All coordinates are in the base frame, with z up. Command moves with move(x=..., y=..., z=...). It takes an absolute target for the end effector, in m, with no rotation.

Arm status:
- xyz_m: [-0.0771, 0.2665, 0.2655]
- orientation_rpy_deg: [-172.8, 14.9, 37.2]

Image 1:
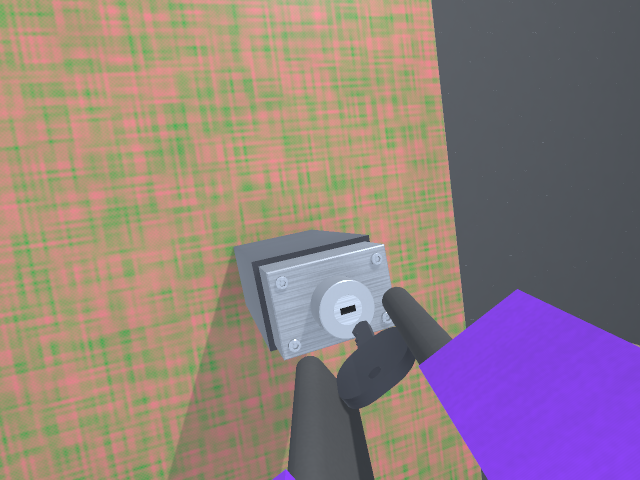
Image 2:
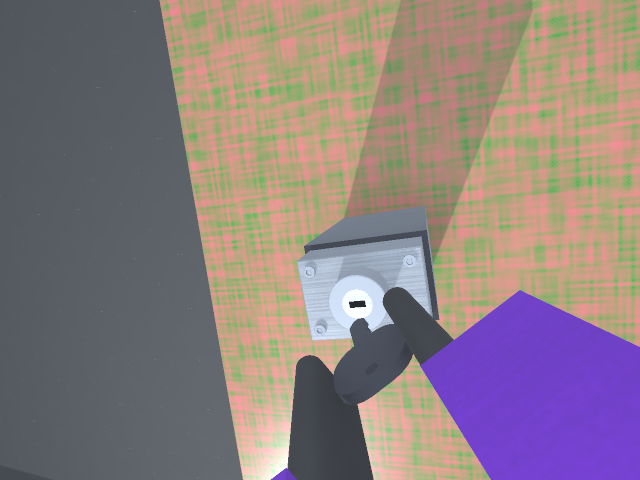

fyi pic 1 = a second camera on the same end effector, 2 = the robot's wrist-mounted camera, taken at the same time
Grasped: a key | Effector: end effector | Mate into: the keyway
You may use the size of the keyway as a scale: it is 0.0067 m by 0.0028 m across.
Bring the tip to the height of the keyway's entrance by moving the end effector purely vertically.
move(x=-0.0771, y=0.2665, z=0.2453)
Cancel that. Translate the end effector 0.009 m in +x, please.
move(x=-0.0681, y=0.2665, z=0.2655)
